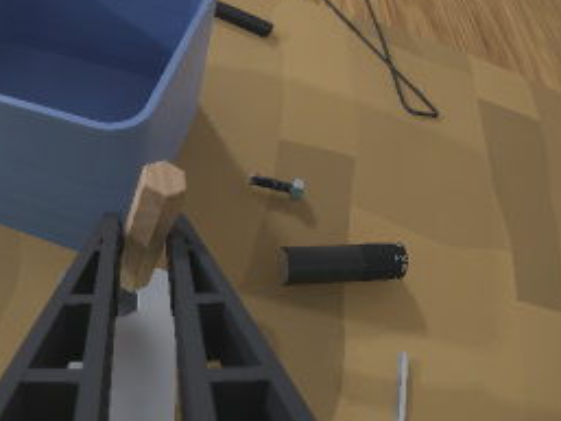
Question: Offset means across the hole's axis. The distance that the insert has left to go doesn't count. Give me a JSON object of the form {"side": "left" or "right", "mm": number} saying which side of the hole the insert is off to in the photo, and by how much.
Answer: {"side": "right", "mm": 2}
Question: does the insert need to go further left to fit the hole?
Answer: yes
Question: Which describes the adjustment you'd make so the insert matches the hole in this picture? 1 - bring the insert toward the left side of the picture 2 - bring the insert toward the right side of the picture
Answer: 1
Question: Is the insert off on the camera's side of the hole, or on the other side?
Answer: the camera's side
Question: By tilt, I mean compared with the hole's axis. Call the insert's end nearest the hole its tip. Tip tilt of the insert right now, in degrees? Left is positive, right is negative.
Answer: +7.7°
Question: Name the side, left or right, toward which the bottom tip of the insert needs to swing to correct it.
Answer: right
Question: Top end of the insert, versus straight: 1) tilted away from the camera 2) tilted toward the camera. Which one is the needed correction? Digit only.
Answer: 2
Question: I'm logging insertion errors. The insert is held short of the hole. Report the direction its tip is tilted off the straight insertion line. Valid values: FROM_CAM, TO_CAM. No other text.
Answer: TO_CAM
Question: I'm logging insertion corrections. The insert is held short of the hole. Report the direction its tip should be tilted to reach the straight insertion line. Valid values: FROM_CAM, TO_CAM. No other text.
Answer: FROM_CAM
